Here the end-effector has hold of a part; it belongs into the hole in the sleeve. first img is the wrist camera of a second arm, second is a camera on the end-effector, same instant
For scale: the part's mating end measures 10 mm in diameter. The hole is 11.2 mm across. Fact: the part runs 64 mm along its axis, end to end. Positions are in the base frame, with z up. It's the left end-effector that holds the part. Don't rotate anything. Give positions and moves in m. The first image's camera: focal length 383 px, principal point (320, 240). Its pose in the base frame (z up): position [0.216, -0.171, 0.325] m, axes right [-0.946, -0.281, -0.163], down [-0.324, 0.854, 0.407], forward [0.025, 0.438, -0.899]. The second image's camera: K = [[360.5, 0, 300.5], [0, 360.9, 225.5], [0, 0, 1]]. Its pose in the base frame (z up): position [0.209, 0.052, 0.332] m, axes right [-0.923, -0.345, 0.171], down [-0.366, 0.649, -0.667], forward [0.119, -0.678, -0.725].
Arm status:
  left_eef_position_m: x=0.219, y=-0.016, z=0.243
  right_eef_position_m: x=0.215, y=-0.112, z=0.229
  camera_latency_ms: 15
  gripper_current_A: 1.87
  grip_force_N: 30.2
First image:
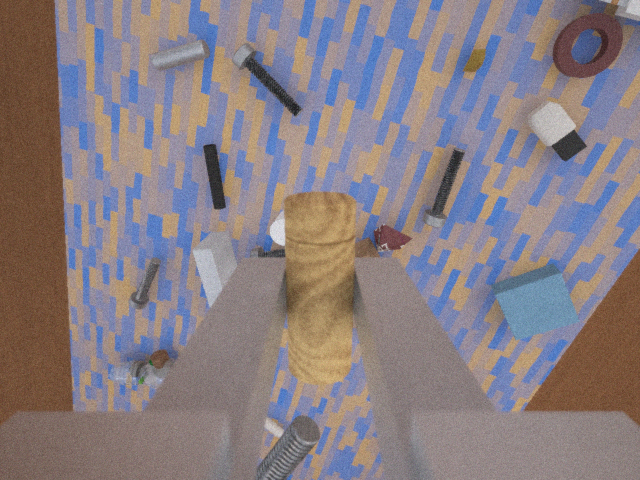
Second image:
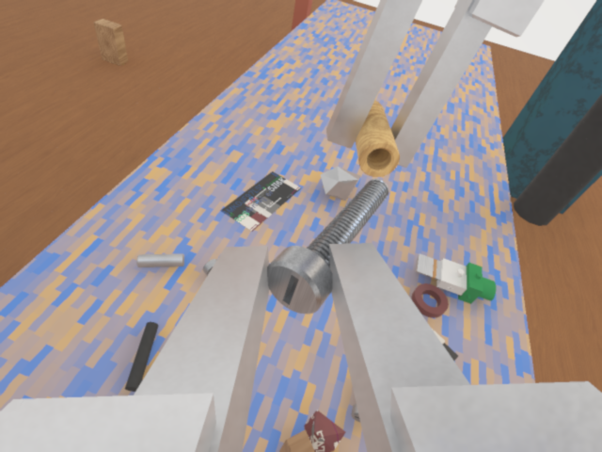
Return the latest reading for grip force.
30.2 N
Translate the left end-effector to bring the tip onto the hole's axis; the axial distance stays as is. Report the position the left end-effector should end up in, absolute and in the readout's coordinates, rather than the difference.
x=0.215, y=-0.017, z=0.243
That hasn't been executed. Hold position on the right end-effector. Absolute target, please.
x=0.215, y=-0.112, z=0.229
